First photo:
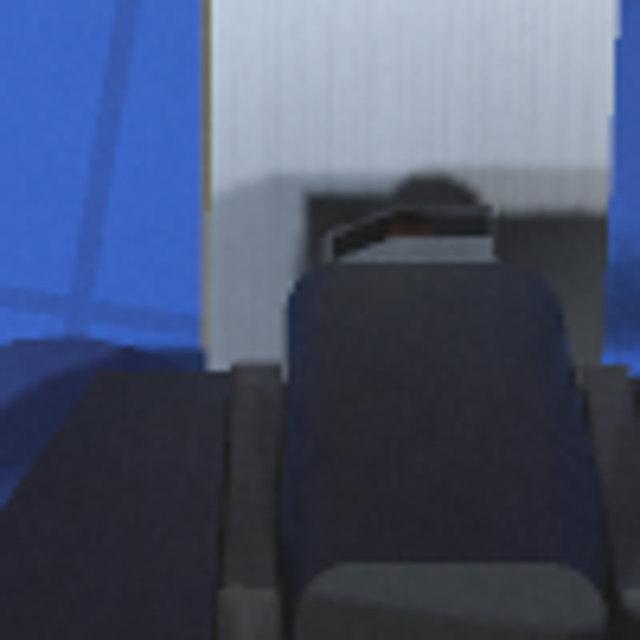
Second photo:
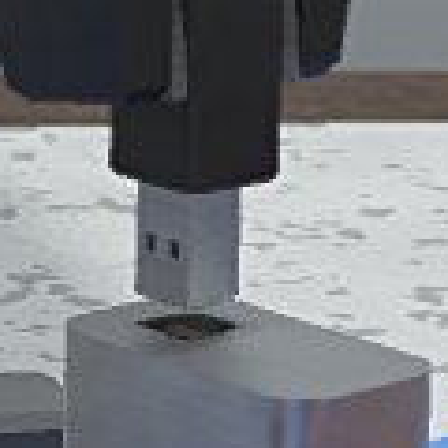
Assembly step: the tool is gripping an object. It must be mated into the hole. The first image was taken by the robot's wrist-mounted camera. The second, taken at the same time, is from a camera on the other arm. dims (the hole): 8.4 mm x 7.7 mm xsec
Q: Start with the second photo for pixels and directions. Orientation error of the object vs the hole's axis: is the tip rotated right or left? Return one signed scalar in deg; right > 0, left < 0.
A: 0
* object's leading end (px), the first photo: [412, 313]
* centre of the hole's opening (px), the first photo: [409, 293]
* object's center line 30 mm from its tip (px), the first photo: [435, 586]
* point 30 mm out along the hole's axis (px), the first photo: [431, 555]
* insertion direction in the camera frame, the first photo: [-0.04, -0.29, 0.96]
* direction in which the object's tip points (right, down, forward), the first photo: [-0.04, -0.29, 0.96]
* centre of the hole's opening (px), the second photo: [190, 325]
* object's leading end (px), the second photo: [190, 296]
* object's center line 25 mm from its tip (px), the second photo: [197, 44]
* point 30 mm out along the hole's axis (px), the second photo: [197, 22]
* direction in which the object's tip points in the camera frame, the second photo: [-0.05, 0.99, 0.12]
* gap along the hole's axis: 2.9 mm
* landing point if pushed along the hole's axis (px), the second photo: [190, 326]
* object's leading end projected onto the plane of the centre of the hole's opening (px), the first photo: [410, 292]
